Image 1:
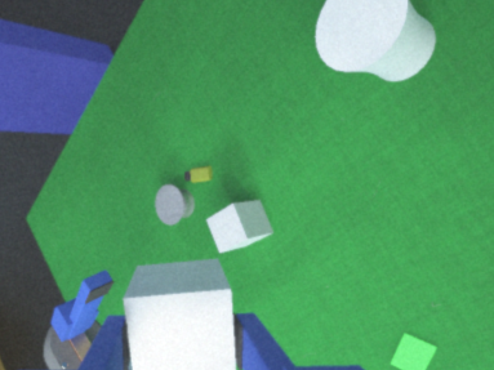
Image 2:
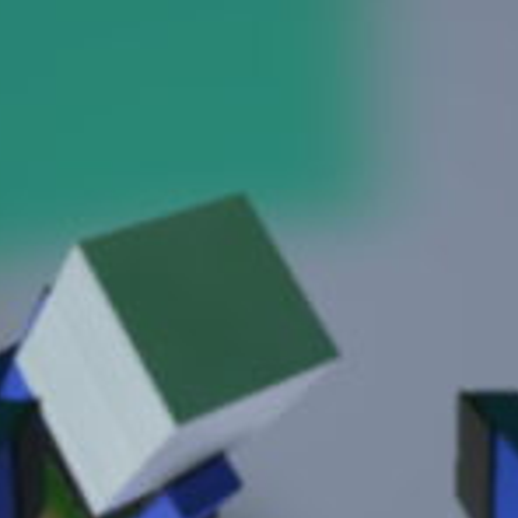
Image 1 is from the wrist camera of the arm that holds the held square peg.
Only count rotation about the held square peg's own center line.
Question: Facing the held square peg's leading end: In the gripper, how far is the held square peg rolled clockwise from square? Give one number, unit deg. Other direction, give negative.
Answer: +4.5
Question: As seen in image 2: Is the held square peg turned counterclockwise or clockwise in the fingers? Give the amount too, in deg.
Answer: 4.5 degrees clockwise
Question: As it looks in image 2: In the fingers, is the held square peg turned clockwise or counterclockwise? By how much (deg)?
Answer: 4.5 degrees clockwise
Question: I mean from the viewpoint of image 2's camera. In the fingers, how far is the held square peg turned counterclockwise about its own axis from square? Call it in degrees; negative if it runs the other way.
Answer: -4.5
